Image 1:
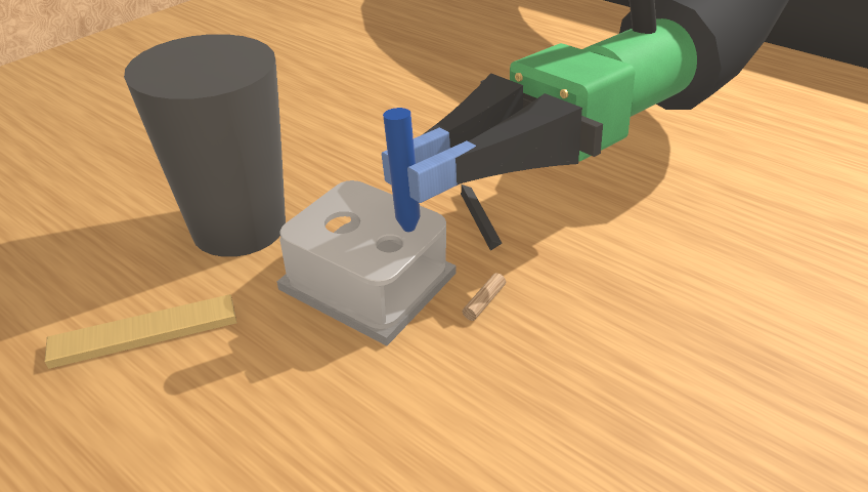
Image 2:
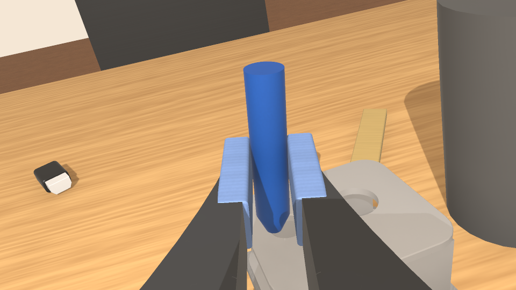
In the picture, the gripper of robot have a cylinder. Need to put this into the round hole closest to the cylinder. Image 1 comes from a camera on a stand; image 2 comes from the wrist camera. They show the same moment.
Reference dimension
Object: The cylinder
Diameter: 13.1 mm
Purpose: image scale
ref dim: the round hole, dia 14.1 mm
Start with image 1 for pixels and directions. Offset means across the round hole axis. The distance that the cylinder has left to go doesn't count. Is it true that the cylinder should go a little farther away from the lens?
No

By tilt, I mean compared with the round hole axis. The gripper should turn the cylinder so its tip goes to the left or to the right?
So the tip goes to the left.

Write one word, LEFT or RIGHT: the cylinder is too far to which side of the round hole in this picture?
RIGHT

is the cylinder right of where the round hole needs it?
yes

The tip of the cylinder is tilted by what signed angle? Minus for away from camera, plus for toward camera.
+4°
